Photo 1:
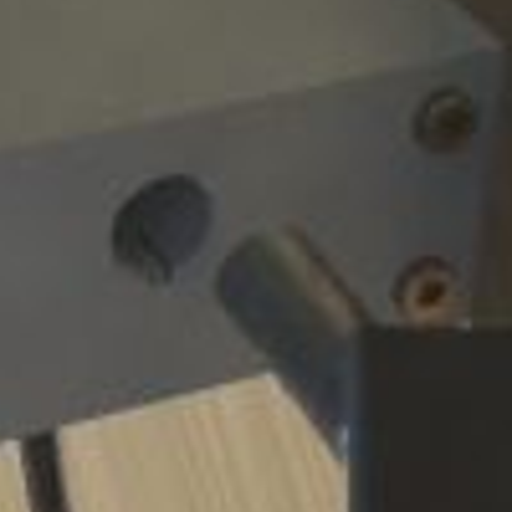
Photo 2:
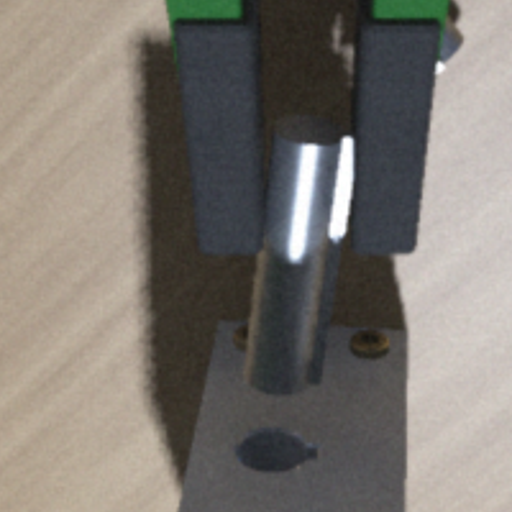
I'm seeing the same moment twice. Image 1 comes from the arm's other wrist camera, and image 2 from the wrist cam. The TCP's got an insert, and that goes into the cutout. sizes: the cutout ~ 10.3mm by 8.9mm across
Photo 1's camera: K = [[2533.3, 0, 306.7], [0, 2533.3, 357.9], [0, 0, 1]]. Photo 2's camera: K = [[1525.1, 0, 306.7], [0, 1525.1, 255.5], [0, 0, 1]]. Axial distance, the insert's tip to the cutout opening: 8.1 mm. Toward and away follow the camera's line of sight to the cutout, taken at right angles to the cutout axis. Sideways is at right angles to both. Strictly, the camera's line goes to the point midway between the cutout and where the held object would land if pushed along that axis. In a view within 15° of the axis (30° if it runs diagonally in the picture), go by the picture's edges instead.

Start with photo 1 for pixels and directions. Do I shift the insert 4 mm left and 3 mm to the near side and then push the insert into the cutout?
No. Swing the insert's back end 3° right and 5° to the near side, pivoting on its tip. Twist it 4° clockwise, as seen from its back end. Then make that move, and slide it straight in.
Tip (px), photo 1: [264, 270]
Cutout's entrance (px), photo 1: [164, 228]
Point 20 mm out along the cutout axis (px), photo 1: [284, 367]
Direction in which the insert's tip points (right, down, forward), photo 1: [-0.47, -0.62, 0.63]
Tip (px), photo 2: [276, 376]
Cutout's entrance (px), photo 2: [272, 449]
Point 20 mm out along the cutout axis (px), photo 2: [274, 316]
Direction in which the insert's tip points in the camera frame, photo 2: [-0.12, 0.86, 0.49]
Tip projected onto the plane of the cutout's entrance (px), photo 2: [275, 428]
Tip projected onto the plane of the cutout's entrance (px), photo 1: [216, 217]
